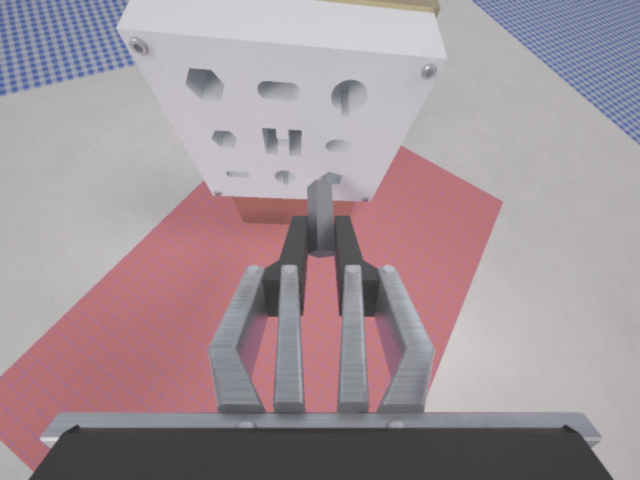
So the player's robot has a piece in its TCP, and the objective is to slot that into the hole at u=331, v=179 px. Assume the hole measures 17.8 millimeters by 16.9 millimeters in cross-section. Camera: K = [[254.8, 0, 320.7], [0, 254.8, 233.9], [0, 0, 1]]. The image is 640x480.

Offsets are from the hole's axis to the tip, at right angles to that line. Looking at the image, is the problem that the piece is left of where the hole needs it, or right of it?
It's left of it.

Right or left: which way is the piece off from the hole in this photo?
It's off to the left.

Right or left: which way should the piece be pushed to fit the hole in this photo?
It should be pushed to the right.

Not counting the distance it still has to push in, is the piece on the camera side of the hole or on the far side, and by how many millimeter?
On the camera side, 13.9 mm.
